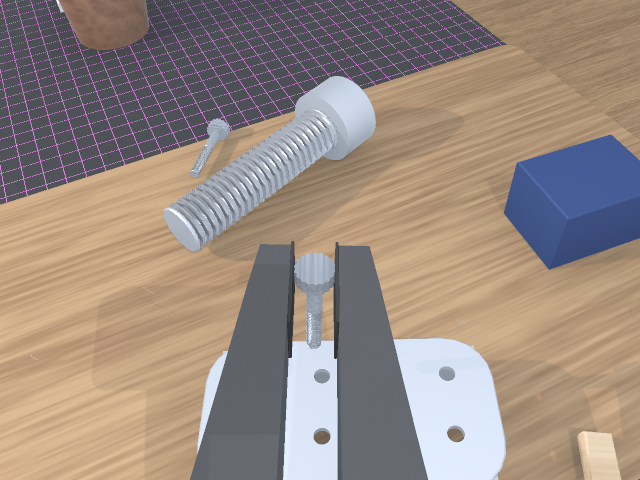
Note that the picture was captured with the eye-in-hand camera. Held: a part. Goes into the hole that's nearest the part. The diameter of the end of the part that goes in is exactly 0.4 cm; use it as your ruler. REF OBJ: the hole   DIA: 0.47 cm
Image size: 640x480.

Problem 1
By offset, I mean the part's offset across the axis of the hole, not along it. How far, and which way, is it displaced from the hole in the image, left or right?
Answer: 1.5 mm left
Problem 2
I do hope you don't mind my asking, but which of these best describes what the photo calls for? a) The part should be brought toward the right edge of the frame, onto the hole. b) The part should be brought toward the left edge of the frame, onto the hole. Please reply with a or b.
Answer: a
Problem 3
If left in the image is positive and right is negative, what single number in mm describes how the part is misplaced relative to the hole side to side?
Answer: +1.5 mm
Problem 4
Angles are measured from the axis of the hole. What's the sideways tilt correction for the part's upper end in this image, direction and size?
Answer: Left, 3°
